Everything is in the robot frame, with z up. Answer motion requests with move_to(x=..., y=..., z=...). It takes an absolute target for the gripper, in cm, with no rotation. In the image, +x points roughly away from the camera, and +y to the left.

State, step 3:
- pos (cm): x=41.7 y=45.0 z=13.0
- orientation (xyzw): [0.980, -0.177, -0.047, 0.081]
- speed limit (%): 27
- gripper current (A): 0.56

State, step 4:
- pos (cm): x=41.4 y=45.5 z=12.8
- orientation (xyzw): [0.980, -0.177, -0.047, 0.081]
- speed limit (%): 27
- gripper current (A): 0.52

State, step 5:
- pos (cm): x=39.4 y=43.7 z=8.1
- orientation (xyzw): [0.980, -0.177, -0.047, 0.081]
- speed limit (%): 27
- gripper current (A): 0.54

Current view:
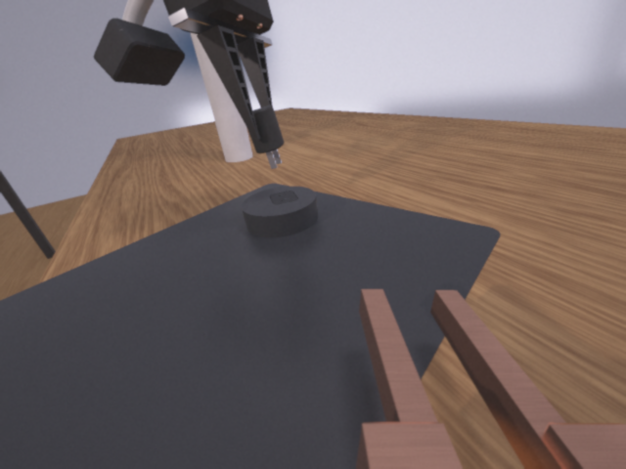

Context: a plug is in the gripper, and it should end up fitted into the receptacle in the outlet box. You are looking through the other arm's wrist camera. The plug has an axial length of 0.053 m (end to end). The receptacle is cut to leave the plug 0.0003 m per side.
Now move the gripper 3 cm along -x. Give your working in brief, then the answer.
Now at x=39.4 y=43.7 z=8.1
Move by x=-3.0 y=0.0 z=0.0
x: 39.4 - 3.0 = 36.4
y: 43.7 + 0.0 = 43.7
z: 8.1 + 0.0 = 8.1
Answer: move_to(x=36.4, y=43.7, z=8.1)

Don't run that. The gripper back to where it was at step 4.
move_to(x=41.4, y=45.5, z=12.8)
